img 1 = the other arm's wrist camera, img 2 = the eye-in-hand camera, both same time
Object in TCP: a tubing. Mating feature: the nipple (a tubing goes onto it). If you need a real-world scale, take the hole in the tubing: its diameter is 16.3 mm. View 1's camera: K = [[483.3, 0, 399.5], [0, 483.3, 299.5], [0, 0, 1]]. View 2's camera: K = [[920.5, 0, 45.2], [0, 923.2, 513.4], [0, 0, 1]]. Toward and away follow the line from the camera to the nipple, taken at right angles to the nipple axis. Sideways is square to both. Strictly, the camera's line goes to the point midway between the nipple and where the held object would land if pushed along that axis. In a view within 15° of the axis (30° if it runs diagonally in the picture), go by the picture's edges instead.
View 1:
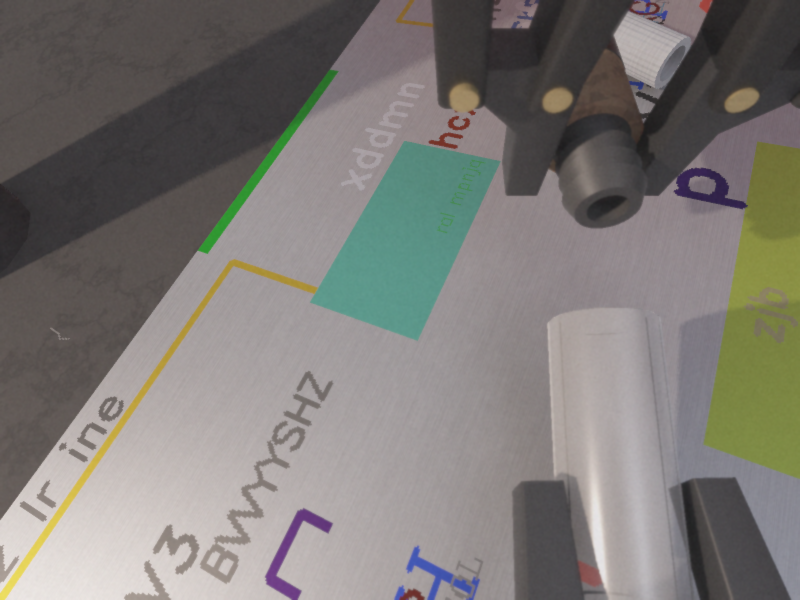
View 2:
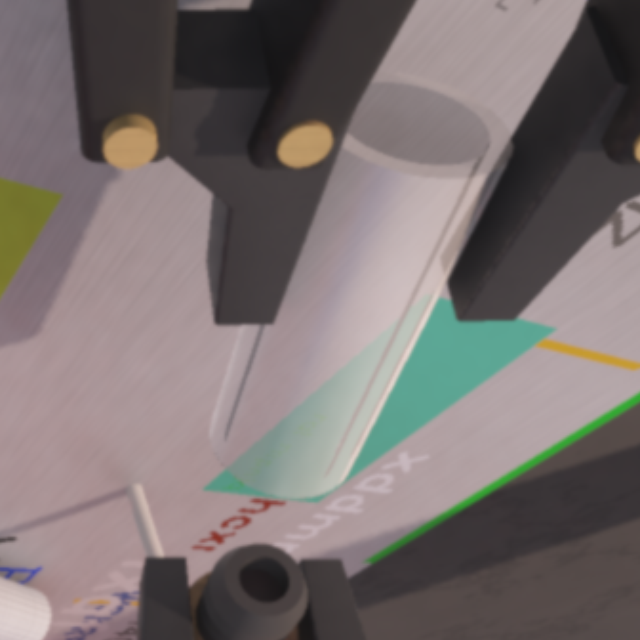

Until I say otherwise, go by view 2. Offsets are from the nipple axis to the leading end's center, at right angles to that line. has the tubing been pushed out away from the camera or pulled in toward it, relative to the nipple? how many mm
pushed out away from the camera, 11.9 mm
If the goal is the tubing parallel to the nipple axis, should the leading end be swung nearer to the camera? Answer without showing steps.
No
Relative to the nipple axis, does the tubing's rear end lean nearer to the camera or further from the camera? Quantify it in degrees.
Further, 11°
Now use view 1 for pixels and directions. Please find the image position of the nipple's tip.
[607, 208]
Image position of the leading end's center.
[601, 322]
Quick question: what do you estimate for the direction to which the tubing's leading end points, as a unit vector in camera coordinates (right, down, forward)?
[0.05, -0.95, 0.32]
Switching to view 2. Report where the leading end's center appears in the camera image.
[279, 444]
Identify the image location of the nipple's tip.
[264, 579]
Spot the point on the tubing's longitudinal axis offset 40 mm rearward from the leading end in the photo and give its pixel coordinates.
[377, 205]
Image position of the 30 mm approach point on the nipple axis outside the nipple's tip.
[319, 485]
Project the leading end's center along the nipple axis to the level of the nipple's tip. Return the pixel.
[253, 500]
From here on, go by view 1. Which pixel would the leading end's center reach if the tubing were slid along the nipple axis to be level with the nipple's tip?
[585, 250]
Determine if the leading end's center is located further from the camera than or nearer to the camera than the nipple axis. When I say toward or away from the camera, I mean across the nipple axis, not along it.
Further
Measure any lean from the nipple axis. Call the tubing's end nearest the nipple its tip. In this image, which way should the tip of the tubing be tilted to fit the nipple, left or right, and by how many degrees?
Left, 7 degrees
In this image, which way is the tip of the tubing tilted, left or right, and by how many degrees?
Right, 7 degrees
